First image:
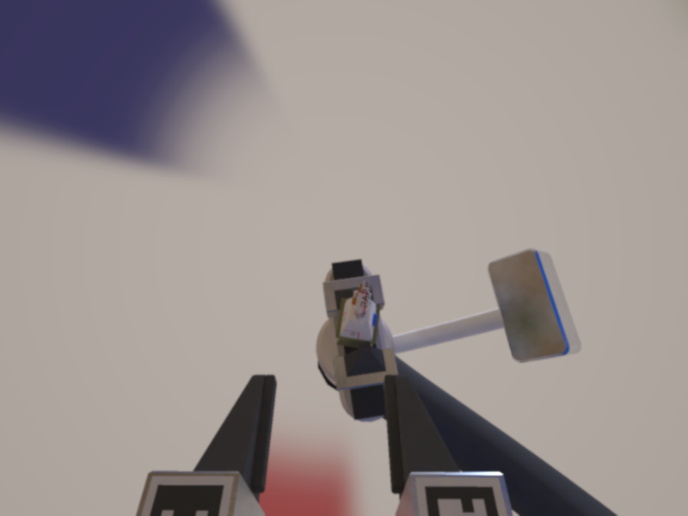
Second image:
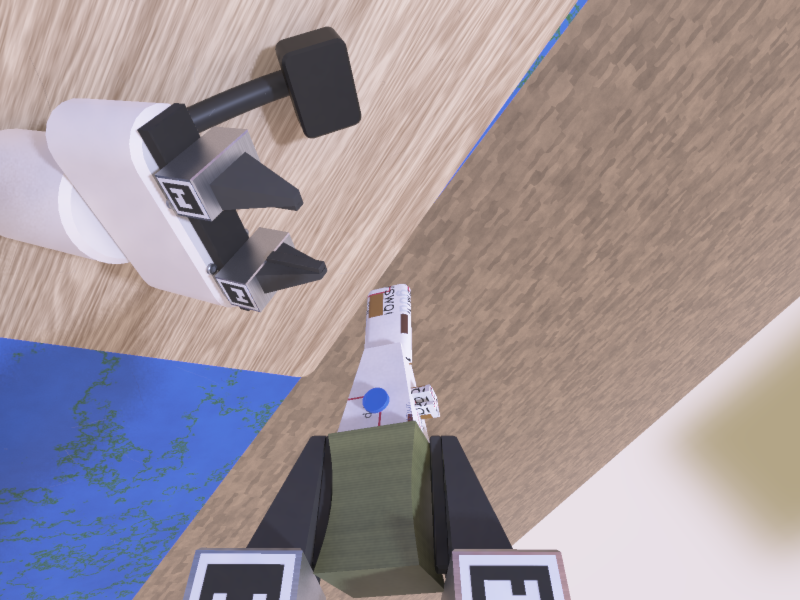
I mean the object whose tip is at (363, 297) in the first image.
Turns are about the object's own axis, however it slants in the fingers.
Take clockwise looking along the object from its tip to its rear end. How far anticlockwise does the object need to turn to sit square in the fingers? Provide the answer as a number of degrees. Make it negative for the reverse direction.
17

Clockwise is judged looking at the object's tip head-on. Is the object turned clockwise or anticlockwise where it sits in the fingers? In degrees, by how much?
clockwise, 17 degrees

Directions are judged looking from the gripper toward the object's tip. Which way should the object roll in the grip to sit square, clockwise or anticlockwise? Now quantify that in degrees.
clockwise, 17 degrees

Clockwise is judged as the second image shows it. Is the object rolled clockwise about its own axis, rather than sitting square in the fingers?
no
